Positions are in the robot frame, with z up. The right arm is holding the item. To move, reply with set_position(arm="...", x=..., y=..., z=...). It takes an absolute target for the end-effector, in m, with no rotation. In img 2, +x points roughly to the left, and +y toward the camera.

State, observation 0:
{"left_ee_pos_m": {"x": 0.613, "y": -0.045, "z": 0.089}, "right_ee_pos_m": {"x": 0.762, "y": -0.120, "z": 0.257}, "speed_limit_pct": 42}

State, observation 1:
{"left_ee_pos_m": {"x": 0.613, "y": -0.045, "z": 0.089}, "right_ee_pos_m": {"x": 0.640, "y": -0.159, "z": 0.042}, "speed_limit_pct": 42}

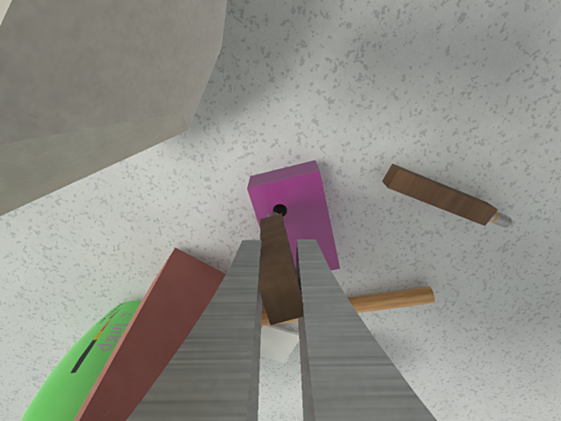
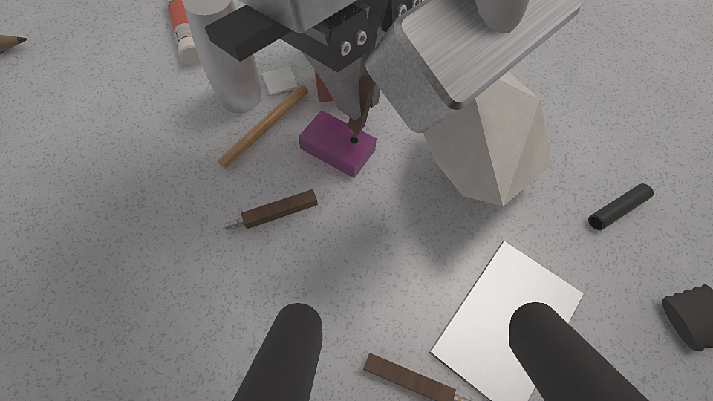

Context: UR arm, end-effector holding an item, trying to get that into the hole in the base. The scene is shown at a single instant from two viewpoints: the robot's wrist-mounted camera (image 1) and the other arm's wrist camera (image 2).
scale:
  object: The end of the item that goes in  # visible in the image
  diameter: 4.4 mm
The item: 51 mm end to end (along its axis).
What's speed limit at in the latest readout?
42%
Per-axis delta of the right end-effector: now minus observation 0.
{"x": -0.122, "y": -0.039, "z": -0.215}
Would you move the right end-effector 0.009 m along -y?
set_position(arm="right", x=0.640, y=-0.168, z=0.042)
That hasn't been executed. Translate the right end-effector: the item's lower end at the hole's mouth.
set_position(arm="right", x=0.640, y=-0.156, z=0.042)
